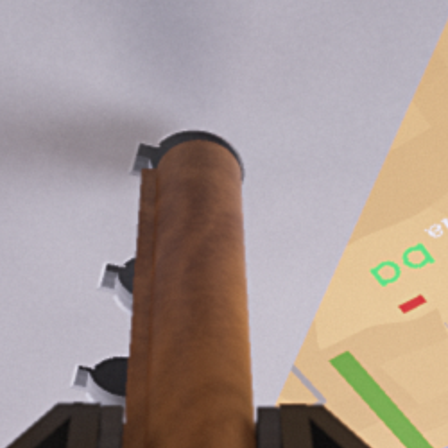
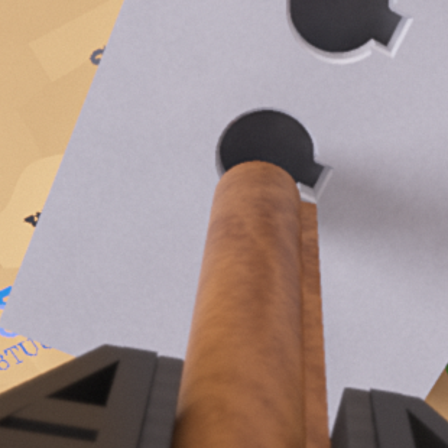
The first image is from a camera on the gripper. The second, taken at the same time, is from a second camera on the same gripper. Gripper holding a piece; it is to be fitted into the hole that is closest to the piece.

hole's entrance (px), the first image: (194, 172)
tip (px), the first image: (198, 176)
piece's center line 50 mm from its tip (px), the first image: (198, 400)
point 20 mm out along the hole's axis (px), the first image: (189, 253)
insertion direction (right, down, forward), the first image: [0.04, -0.70, 0.71]
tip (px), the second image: (257, 201)
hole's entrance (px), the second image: (267, 159)
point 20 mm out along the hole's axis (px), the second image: (270, 206)
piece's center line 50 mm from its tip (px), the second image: (242, 402)
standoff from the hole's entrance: 7.1 mm
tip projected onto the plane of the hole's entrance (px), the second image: (256, 185)
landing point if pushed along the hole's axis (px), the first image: (199, 149)

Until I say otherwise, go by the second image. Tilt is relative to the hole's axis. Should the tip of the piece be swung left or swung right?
It should be swung left.

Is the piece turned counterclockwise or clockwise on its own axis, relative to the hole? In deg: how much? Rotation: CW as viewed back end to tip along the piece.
counterclockwise, 15°

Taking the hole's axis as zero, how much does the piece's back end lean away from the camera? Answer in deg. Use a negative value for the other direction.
+3

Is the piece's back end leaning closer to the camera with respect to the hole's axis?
no

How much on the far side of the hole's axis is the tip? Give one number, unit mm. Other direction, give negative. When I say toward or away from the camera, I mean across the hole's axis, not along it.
+3.8

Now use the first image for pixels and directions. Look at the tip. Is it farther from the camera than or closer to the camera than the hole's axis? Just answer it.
closer
